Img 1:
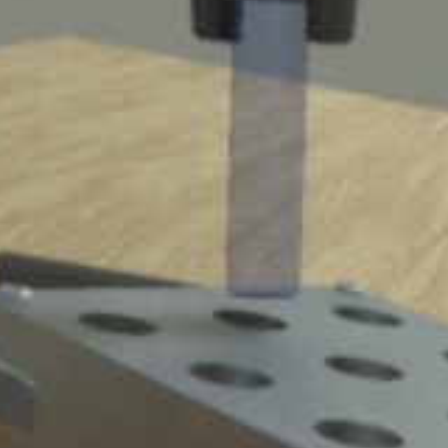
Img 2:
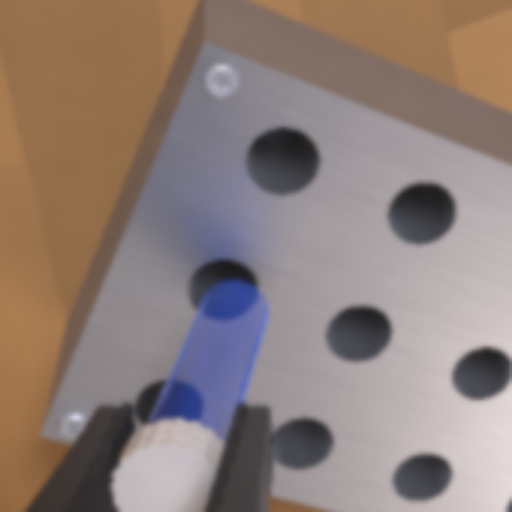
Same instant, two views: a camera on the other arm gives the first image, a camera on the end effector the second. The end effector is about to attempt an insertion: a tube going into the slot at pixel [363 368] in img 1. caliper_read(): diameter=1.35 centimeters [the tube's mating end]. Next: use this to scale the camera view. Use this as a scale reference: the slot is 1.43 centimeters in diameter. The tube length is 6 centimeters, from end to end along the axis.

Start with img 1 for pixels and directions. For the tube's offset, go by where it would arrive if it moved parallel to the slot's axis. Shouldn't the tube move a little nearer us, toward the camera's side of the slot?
Yes

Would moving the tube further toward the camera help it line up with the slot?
Yes

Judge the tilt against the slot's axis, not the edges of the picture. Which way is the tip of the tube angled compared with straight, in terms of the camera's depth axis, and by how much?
Toward the camera, 8°

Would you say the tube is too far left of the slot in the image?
Yes

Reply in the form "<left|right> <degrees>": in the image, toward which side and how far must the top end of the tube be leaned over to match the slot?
right 8
